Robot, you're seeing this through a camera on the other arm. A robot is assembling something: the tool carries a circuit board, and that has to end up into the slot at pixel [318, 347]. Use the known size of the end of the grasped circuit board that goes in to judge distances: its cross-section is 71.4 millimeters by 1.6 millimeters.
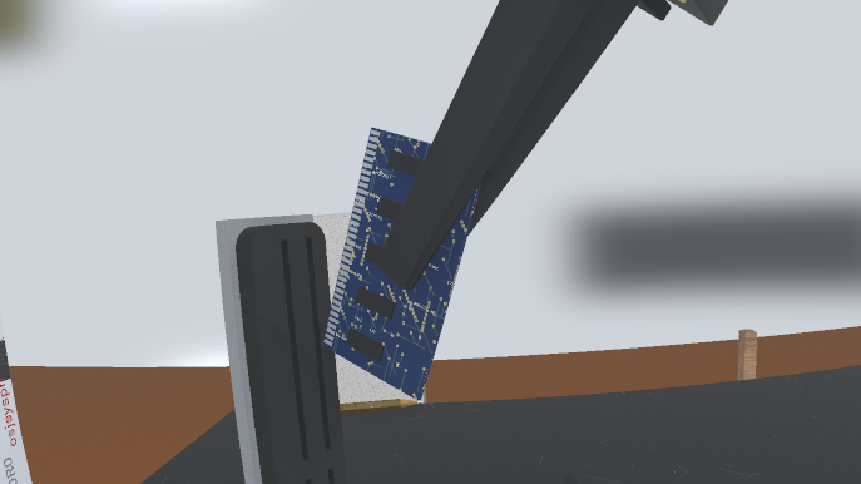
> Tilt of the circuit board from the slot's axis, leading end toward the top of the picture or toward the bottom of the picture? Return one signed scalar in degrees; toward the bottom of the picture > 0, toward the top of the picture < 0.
-20

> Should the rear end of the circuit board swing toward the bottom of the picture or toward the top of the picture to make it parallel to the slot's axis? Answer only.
up

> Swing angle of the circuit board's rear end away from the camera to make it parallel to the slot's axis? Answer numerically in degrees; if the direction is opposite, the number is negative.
-5

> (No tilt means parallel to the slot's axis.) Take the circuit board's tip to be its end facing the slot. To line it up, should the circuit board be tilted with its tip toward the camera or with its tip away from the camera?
Tilt it 5° with its tip away from the camera.

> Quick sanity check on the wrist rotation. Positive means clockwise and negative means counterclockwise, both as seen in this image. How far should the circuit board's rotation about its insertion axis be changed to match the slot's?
-2°

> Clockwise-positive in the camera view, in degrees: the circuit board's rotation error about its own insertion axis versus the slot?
2°

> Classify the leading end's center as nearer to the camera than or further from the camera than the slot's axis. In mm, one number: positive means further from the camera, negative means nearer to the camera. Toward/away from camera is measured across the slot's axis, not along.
-3.6

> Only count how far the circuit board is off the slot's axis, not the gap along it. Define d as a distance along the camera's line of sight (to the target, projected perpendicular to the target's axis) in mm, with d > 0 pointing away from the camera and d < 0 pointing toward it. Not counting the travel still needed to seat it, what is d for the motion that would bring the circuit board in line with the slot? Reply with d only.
3.6

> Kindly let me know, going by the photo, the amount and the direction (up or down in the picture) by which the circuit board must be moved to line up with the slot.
Down, 34.3 mm

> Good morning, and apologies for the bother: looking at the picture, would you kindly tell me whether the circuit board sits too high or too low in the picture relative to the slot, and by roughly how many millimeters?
Too high, by 34.3 mm

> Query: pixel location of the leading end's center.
x=346, y=240

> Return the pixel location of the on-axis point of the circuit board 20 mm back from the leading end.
x=396, y=262

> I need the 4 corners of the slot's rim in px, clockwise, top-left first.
x=306, y=239, x=311, y=239, x=330, y=447, x=325, y=449

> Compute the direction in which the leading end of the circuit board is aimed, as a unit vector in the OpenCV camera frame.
[-0.75, -0.35, 0.57]

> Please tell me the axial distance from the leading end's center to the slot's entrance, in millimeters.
14.8 mm

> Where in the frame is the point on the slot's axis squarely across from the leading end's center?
x=351, y=351

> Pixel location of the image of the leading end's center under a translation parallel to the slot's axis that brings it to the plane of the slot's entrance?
x=313, y=242
